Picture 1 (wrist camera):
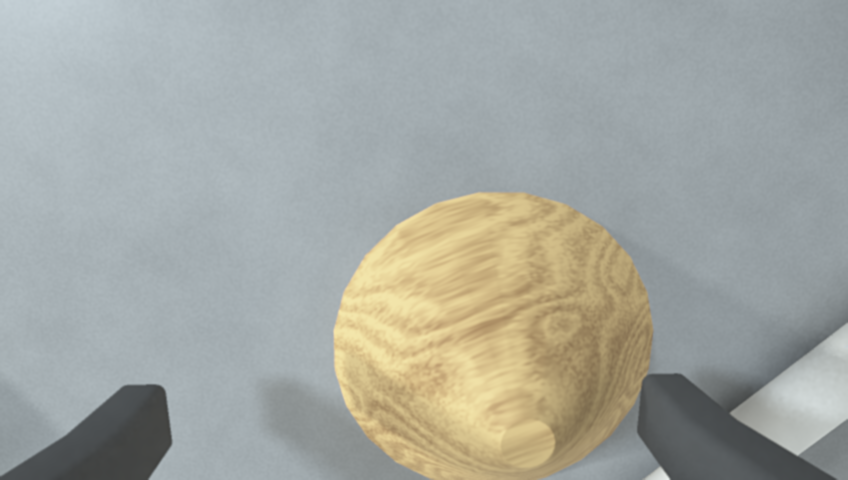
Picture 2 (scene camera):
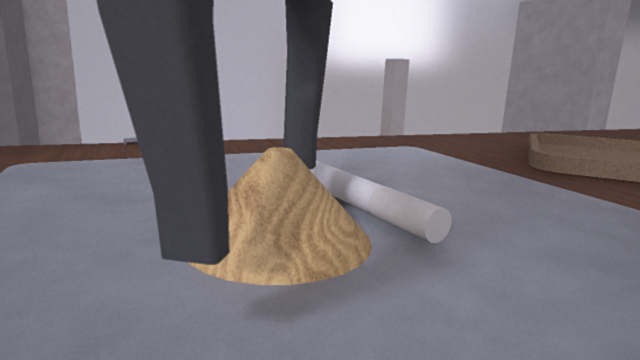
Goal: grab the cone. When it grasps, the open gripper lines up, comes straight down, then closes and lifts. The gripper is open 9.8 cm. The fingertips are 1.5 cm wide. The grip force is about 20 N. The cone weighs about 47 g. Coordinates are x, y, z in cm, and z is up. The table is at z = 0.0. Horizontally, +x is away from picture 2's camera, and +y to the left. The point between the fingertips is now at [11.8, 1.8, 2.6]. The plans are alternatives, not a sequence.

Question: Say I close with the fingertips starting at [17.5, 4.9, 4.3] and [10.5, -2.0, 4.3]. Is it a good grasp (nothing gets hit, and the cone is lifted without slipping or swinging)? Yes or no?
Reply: No

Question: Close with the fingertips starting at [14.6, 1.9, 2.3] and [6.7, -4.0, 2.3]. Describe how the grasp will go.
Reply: A finger hits the cone on the way in.

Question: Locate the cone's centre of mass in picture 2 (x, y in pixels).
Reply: [278, 215]
